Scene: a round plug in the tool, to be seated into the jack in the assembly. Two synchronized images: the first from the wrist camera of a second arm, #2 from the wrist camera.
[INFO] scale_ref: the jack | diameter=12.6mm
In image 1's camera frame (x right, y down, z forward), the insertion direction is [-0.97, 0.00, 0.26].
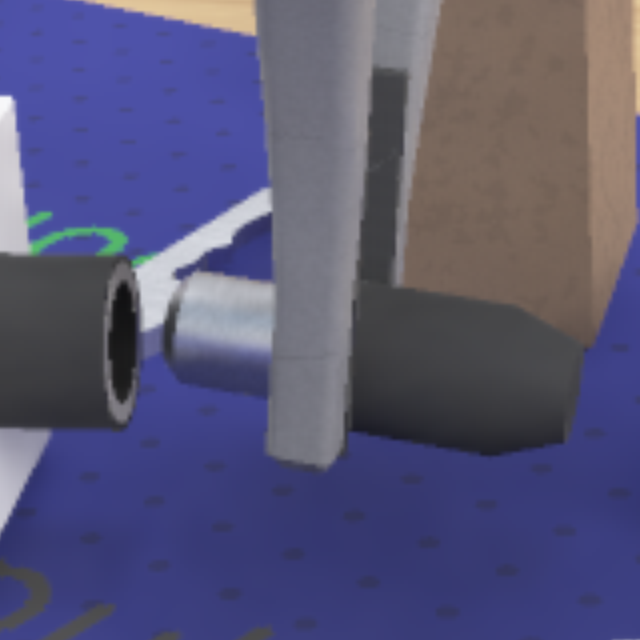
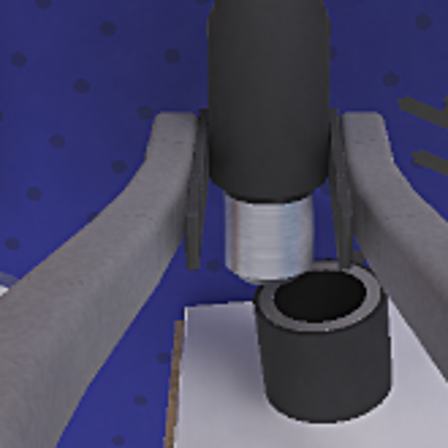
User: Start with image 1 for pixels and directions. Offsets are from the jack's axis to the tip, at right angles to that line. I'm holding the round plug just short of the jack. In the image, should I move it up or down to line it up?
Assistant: down

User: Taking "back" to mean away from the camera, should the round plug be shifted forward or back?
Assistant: forward

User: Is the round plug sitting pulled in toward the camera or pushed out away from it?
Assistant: Pushed out away from the camera, 6 mm.

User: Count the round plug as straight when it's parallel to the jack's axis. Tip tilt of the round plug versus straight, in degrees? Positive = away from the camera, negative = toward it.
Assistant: +2.4°

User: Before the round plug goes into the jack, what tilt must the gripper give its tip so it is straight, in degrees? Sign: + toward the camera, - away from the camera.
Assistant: +2.4°

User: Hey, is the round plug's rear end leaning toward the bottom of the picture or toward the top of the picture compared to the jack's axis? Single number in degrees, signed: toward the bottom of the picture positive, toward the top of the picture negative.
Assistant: 8.8
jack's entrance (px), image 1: (122, 342)
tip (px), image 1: (174, 324)
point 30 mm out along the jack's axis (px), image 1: (417, 346)
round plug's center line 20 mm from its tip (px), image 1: (362, 356)
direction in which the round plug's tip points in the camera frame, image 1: [-0.94, -0.15, 0.30]
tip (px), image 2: (268, 271)
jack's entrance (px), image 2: (319, 295)
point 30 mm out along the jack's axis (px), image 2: (299, 95)
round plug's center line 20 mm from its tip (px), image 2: (268, 131)
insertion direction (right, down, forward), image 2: [0.10, 0.89, 0.44]
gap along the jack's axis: 4 mm
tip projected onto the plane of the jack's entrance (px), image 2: (271, 295)
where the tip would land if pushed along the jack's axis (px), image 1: (136, 324)
